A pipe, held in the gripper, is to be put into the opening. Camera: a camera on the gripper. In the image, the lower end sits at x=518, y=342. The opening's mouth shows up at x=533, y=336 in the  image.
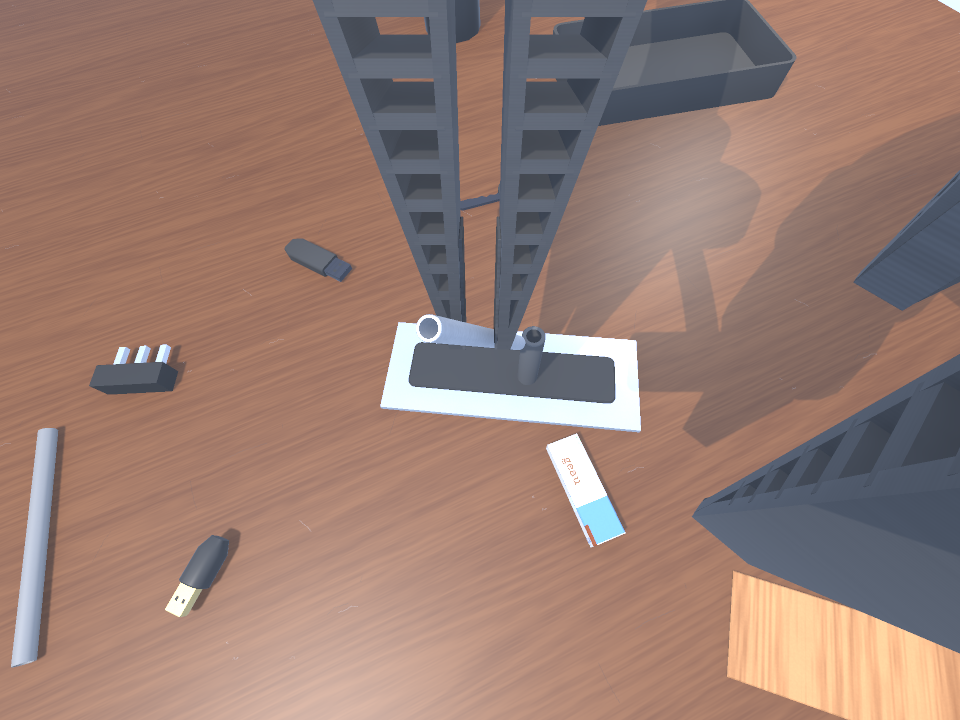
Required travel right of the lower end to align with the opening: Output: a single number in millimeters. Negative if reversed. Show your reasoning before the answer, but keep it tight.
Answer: Lower end at x=518, y=342, opening at x=533, y=336
Gap along the axis ≈ 2.9 mm
Pushed straight in, it lands at x=517, y=345
Its miss has a component of 14.7 px left
Scale that way ≈ 2.24 px/mm
Offset = 14.7 / 2.24 = 6.6 mm
Final answer: 6.6

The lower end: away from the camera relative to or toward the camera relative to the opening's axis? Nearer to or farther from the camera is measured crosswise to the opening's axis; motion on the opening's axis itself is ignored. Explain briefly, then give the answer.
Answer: Lower end at x=518, y=342, opening at x=533, y=336
Gap along the axis ≈ 2.9 mm
Pushed straight in, it lands at x=517, y=345
Its miss has a component of 11.7 px toward the camera
Scale that way ≈ 1.97 px/mm
Offset = 11.7 / 1.97 = 5.9 mm
Final answer: Toward

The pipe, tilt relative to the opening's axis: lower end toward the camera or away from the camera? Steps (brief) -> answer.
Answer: Lower end at x=518, y=342
50 mm back along its center line: x=485, y=337
If it were straight, that would be at x=524, y=273
The difference has a component of 57.9 px toward the camera
At about 2.55 px/mm, that's 57.9 / 2.55 = 22.7 mm
Its tail end leans asin(22.7 / 50) = 27° that way, so its lower end points away from the camera
Final answer: Away

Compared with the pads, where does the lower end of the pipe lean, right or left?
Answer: Right

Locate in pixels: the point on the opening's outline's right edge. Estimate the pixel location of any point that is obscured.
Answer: x=541, y=336

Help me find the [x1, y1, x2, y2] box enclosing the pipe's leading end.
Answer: [510, 335, 525, 350]

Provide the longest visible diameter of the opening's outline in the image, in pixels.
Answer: 15 px

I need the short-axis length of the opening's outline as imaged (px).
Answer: 13 px

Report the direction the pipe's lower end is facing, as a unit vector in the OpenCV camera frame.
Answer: [0.30, 0.00, 0.95]
